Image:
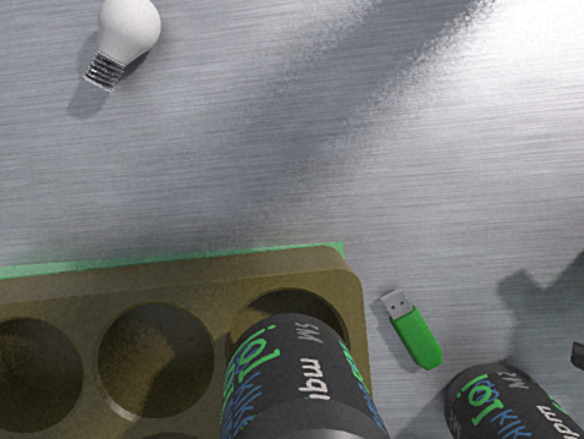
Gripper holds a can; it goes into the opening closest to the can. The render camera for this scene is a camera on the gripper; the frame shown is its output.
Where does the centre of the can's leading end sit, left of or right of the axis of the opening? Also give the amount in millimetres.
left, 1.4 mm
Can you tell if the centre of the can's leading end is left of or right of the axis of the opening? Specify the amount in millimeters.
left, 1.4 mm
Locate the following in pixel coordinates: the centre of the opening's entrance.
[287, 349]
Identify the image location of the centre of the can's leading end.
[289, 373]
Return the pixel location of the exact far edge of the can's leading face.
[299, 430]
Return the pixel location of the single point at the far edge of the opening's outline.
[298, 405]
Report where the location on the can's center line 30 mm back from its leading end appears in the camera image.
[298, 428]
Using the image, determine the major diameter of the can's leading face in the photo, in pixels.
118 px
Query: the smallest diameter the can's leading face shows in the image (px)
115 px
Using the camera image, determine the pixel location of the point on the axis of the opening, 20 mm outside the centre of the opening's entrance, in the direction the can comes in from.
[293, 376]
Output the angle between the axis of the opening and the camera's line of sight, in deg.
30°
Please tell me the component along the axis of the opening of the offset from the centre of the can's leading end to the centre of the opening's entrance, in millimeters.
18.2 mm
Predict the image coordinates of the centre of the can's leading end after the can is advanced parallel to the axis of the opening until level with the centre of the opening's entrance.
[284, 349]
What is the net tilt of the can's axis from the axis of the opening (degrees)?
0°
